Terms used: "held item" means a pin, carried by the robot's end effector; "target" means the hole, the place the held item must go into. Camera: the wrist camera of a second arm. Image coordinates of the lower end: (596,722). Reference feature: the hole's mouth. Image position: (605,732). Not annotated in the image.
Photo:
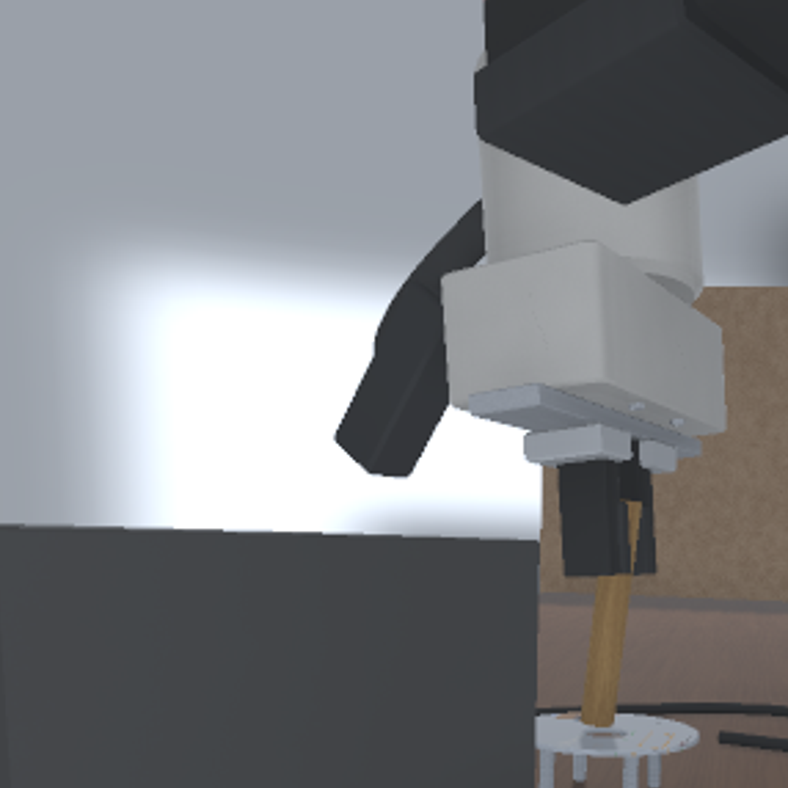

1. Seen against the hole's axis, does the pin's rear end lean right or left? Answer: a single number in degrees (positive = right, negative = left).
5
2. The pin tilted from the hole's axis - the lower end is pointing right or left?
Left
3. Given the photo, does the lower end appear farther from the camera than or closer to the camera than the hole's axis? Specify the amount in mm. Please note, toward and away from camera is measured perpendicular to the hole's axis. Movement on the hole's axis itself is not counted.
Hard to tell from this view: somewhere between 19 mm closer and 0 mm. A closer look or another angle would help.
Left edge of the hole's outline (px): (584,731)
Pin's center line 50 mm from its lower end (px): (614,580)
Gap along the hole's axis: 4 mm
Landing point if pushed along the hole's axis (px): (596,733)
